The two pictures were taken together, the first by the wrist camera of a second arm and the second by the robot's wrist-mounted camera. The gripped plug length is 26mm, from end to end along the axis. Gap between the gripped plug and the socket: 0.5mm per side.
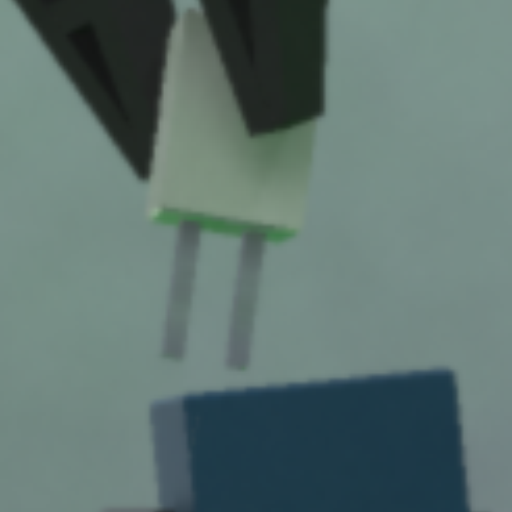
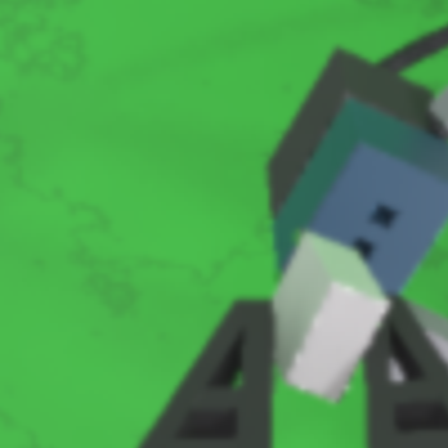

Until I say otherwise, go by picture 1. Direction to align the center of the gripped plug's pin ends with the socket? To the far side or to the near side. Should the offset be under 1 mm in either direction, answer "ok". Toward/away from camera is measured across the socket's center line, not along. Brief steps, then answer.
Picture 1: tip at (204, 362), socket at (295, 384)
Picture 2: tip at (291, 254), socket at (372, 234)
Let g be the gap along the axis, d the offset away from picture 1's camera, and s the offset to the right in picture 1
s ≈ -6.7 mm
In picture 1 it looks 2.4 mm out along the axis: 1.0 g - 0.02 d = 2.4
In picture 2 it looks 0.1 mm out along the axis: 0.54 g - 0.67 d - 0.51 s = 0.1
Solving: g = 2.5 mm, d = 7.0 mm
=> near side

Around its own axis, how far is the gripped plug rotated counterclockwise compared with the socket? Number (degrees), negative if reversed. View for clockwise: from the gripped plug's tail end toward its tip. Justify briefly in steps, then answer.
Across its tip, its midline runs from (162, 356) to (245, 369)
Matched to the socket, that would run from (162, 356) to (246, 369)
So it's rolled about 1° counterclockwise
=> 1

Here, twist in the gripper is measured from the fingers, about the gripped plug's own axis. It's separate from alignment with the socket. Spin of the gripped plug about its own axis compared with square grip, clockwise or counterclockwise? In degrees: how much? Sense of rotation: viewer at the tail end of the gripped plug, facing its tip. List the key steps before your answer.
Across its tip, its midline runs from (162, 356) to (245, 369)
Square in the fingers, that would run from (171, 355) to (236, 369)
So it's rolled about 28° clockwise
=> clockwise, 28°

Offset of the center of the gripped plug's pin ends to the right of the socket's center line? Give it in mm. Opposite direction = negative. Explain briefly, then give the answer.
Tip at (204, 362), socket at (295, 384)
Gap along the axis ≈ 2.5 mm
Pushed straight in, it lands at (207, 395)
Its miss has a component of 88.8 px left
Scale that way ≈ 13.35 px/mm
Offset = 88.8 / 13.35 = 6.7 mm
=> -6.7

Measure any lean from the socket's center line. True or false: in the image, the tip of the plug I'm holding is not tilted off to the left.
False

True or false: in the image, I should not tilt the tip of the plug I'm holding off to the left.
True

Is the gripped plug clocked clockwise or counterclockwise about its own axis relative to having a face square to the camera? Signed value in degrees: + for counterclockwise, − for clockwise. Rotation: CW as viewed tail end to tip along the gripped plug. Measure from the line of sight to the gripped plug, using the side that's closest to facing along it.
11
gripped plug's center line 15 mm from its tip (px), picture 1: (229, 171)
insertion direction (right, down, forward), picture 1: [0.10, 0.99, 0.02]
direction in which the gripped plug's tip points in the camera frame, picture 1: [-0.13, 0.99, -0.05]
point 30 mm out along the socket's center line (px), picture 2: (408, 397)
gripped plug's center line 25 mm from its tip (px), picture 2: (334, 339)
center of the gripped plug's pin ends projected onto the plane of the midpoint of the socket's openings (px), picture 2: (289, 242)
